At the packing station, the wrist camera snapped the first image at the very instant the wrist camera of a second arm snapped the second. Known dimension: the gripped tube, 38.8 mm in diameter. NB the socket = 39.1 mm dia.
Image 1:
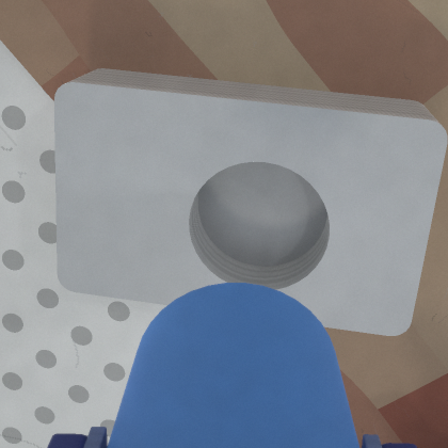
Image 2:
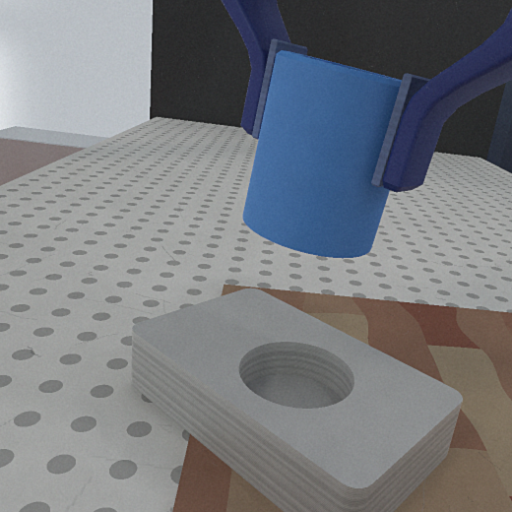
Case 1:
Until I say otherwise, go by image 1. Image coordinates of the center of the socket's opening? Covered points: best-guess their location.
[258, 228]

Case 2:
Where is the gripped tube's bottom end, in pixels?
[236, 374]

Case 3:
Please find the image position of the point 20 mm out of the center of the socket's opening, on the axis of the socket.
[251, 264]

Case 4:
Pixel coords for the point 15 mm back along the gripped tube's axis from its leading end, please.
[234, 433]

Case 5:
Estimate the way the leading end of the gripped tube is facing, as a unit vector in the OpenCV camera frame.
[0.01, -0.24, 0.97]

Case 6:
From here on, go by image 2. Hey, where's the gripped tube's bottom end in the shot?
[307, 229]

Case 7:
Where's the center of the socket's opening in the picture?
[296, 371]

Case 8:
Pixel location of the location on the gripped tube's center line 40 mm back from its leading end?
[343, 90]

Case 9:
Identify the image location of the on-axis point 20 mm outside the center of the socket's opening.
[304, 319]

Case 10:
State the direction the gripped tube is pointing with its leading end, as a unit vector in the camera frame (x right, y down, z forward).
[-0.23, 0.90, 0.37]

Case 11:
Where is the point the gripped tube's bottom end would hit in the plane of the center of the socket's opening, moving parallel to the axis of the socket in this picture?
[286, 378]

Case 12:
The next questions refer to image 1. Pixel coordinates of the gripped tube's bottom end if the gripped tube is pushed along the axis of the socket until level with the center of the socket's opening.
[258, 247]

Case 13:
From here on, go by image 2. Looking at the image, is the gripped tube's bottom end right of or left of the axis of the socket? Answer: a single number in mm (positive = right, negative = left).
-3

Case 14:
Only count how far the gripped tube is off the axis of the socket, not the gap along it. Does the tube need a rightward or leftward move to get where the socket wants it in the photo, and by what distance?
Rightward, 3 mm

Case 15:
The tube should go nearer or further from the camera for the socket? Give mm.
Further, 5 mm.

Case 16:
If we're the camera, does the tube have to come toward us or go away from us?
away from us

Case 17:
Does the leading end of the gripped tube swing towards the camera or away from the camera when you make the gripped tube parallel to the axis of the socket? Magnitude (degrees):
Towards, 1 degree

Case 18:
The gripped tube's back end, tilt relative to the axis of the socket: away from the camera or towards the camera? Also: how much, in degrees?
Towards, 1 degree
